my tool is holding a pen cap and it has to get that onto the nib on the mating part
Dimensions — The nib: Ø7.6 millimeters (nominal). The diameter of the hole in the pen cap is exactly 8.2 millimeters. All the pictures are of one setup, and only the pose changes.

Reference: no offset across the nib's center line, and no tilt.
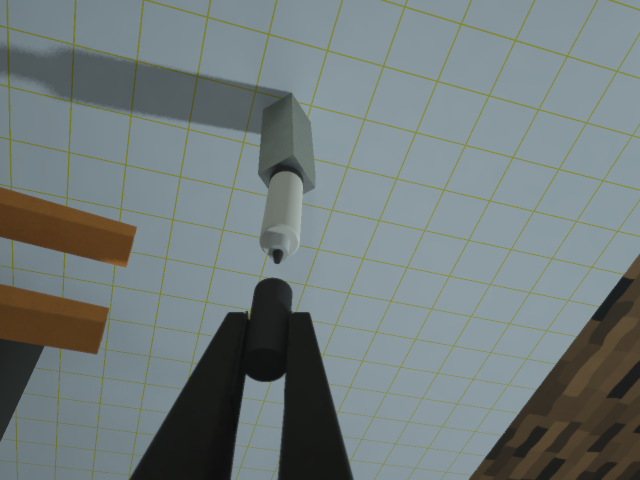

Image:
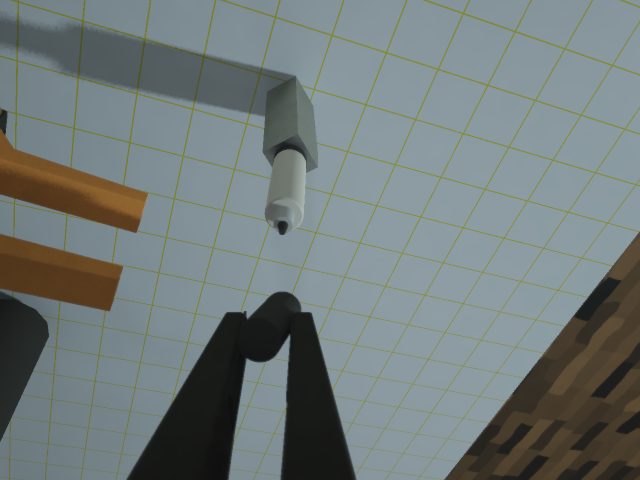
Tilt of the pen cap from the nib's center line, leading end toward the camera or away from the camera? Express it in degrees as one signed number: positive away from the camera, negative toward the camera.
22.8

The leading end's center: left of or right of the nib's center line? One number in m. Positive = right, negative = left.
0.003

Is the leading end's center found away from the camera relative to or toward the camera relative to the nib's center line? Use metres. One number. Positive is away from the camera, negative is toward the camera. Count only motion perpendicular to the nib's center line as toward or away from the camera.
0.010

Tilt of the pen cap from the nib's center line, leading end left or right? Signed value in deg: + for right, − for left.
10.2

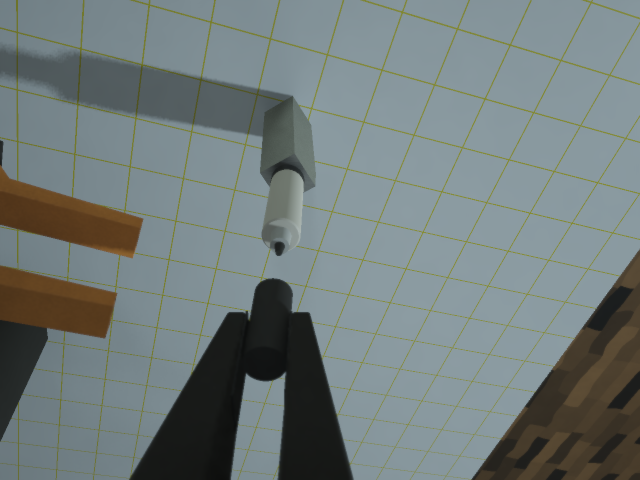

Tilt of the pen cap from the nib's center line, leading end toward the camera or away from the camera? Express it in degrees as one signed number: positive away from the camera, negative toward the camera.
0.0

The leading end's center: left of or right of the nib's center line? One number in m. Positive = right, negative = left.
0.000

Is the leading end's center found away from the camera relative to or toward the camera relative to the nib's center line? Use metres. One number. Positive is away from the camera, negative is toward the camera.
0.000

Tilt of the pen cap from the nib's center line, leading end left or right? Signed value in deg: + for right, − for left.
0.2

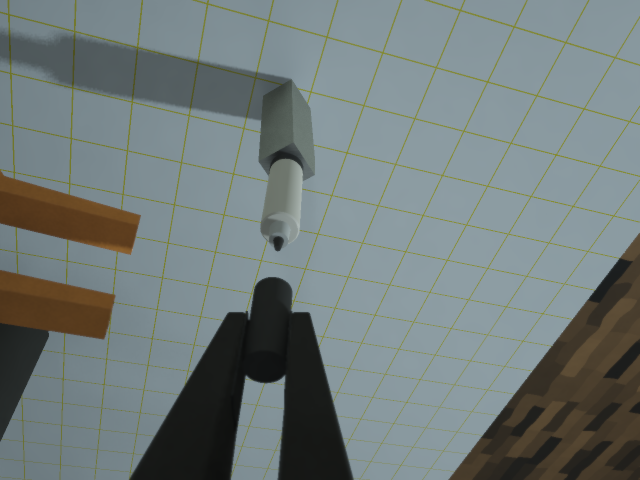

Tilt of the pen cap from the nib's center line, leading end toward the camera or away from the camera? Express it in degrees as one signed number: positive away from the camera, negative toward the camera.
0.1

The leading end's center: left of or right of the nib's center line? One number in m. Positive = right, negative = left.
0.000

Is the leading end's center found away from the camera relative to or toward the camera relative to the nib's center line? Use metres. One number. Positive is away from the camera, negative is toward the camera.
0.000

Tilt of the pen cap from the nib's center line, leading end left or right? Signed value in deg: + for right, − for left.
0.0

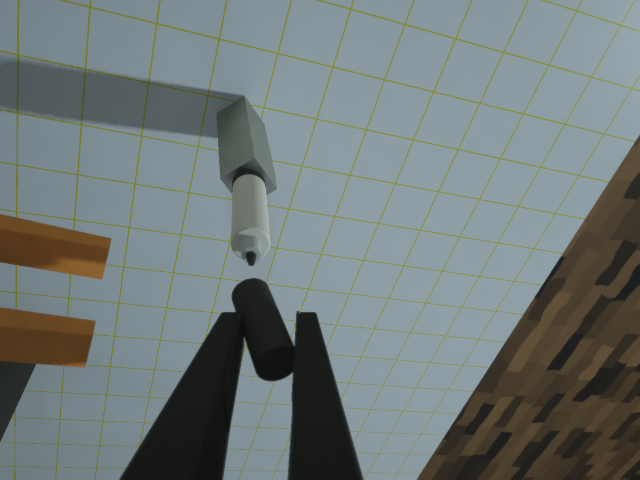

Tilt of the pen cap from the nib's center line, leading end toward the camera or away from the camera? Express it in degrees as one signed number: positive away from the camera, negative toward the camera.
-0.4

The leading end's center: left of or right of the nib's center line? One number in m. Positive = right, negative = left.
-0.001

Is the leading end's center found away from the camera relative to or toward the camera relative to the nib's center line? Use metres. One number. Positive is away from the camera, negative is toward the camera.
-0.004

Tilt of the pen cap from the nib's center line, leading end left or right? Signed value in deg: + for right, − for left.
-11.8

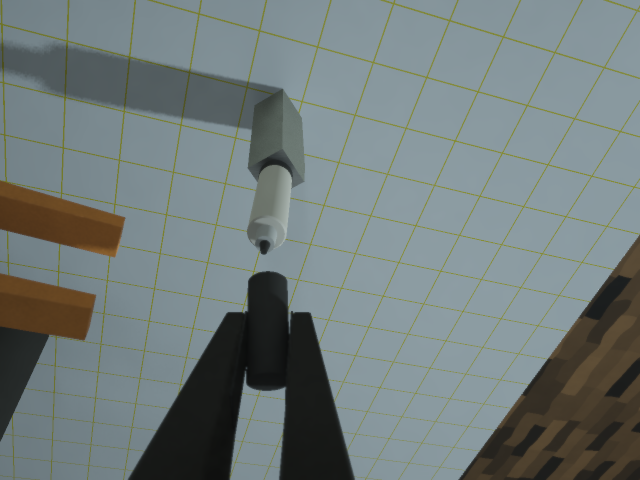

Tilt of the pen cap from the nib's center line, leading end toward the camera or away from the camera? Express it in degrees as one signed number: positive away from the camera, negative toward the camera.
-21.0

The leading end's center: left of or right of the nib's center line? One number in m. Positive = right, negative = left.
0.003

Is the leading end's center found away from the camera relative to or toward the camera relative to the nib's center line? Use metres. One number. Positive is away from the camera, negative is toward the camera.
-0.005

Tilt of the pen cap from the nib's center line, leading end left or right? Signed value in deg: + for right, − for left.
-7.1

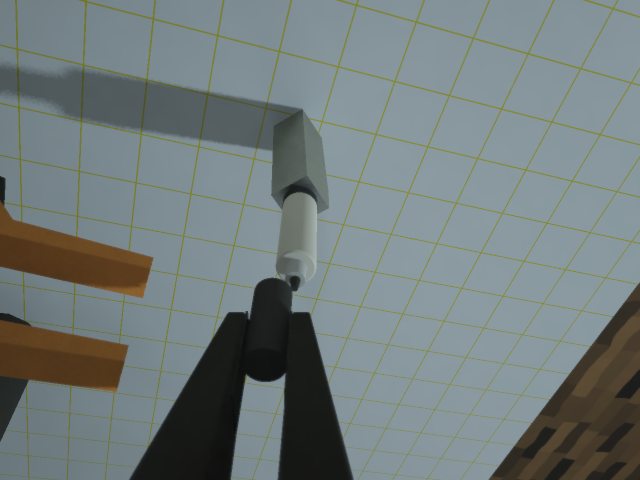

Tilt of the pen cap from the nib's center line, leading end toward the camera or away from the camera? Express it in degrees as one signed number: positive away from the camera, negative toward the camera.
0.0

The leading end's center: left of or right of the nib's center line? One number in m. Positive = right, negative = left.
-0.007

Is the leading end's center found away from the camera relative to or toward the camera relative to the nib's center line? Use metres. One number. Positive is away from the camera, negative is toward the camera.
-0.006

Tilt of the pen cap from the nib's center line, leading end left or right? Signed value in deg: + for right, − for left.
0.0

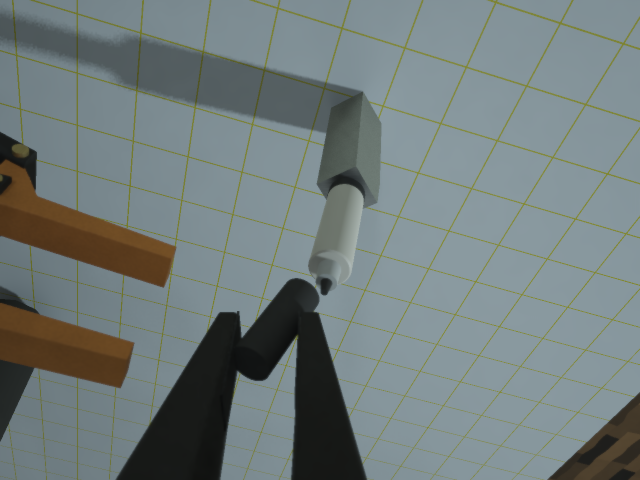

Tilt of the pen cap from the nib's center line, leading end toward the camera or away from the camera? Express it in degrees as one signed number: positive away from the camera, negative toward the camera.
-3.6

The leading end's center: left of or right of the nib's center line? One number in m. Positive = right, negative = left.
-0.006

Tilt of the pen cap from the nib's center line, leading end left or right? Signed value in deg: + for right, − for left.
15.1
